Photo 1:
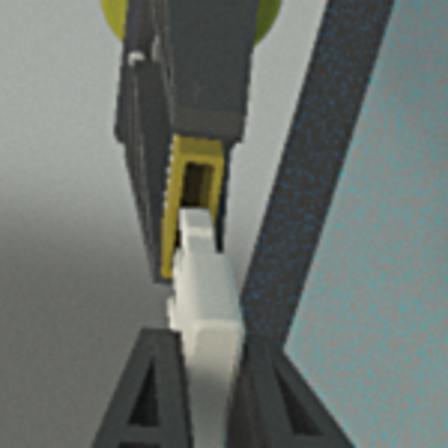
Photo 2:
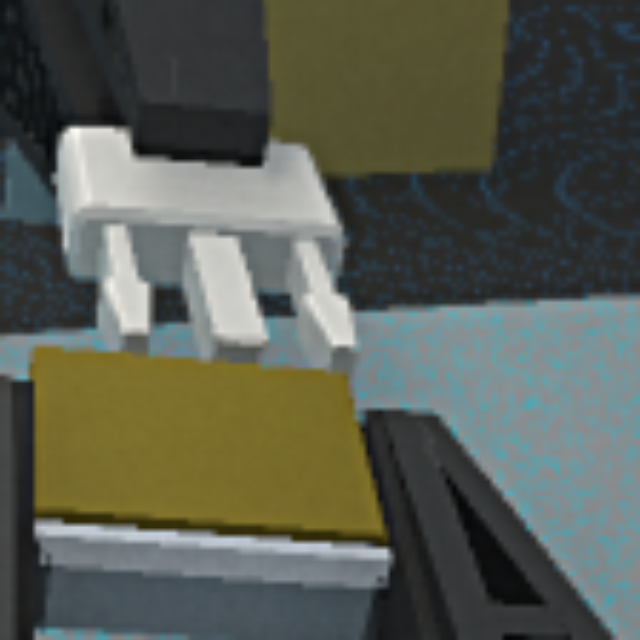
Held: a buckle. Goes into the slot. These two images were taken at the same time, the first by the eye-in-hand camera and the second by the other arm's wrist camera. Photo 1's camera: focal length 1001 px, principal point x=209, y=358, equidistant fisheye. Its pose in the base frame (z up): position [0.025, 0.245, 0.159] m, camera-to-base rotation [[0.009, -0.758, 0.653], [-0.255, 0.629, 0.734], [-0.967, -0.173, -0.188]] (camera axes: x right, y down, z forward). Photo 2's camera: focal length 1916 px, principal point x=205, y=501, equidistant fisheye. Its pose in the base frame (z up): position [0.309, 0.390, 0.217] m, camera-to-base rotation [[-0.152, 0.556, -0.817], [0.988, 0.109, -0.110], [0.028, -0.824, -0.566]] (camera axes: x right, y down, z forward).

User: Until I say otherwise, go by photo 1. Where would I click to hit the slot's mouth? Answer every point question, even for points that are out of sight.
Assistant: x=191, y=219
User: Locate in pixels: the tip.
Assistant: x=188, y=259
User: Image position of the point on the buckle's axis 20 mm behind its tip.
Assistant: x=195, y=315
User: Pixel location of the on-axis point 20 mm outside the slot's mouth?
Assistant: x=193, y=273
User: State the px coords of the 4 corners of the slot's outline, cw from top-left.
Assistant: x=184, y=160, x=215, y=164, x=198, y=273, x=169, y=270
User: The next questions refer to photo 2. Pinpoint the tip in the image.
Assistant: x=238, y=365
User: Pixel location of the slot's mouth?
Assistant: x=185, y=402
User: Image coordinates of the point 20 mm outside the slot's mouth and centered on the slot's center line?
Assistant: x=171, y=286
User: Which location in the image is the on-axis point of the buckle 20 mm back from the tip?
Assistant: x=210, y=265
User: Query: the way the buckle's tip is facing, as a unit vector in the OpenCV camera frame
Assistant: [0.12, 0.55, -0.83]
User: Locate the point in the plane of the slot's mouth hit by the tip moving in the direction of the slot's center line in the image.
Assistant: x=245, y=406
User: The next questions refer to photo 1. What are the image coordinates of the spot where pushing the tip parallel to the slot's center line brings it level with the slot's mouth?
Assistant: x=188, y=242
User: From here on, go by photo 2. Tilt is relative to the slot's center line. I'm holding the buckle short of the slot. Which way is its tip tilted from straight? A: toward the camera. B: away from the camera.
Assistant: A
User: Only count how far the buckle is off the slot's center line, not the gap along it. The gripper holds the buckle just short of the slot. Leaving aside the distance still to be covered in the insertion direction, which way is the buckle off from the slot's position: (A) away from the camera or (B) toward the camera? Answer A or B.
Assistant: A
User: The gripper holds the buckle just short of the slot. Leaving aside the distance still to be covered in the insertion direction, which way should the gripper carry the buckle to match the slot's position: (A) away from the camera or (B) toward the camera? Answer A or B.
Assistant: B
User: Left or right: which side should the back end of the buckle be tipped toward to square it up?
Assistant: Right
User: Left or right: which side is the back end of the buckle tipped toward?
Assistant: Left
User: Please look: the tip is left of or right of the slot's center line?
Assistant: right
